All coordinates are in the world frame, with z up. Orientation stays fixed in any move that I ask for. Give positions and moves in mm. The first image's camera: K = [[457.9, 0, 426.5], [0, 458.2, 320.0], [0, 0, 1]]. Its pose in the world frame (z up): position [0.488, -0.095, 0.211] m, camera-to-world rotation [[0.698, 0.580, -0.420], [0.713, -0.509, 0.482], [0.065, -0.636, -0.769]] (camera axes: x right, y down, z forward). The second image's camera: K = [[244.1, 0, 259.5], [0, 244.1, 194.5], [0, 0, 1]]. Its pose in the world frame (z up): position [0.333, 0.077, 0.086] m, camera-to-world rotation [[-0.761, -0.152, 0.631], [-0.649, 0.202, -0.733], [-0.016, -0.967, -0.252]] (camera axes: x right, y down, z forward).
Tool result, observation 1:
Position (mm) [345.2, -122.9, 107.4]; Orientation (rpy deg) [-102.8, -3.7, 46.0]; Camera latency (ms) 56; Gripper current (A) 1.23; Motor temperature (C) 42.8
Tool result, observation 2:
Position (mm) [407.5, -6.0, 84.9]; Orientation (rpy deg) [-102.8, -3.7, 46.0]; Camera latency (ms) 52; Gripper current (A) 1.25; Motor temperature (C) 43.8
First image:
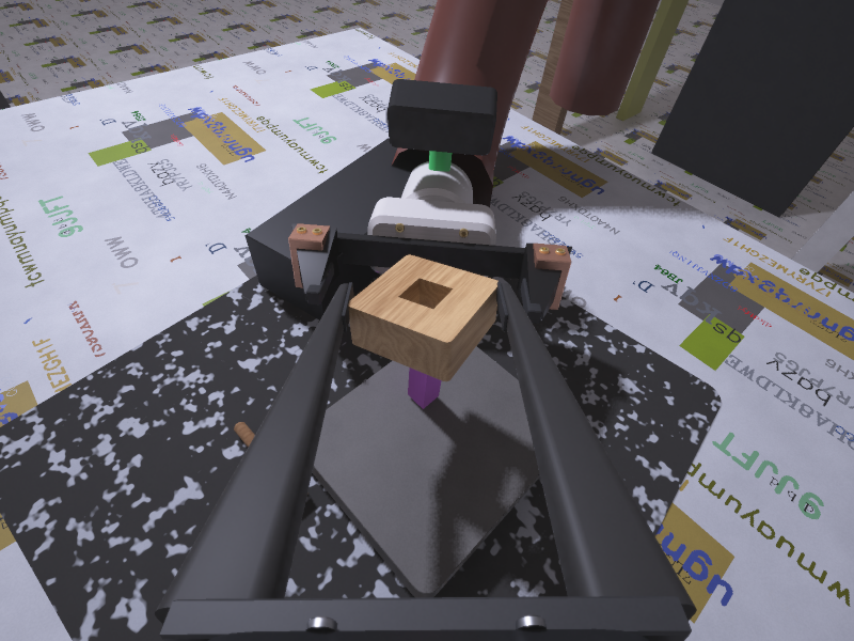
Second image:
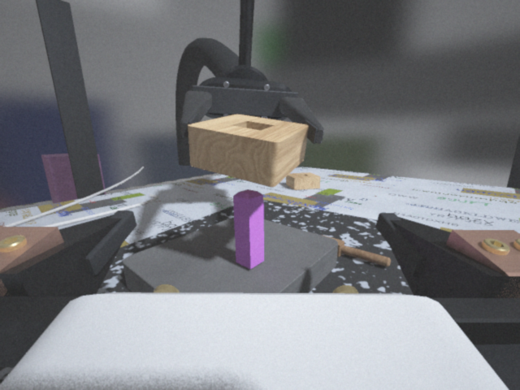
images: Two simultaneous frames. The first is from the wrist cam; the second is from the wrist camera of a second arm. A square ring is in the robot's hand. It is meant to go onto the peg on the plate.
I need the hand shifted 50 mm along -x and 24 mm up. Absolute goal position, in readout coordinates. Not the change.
[357.5, -6.0, 108.9]
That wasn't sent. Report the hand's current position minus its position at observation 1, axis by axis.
[62.3, 116.9, -22.5]
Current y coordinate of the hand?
-6.0
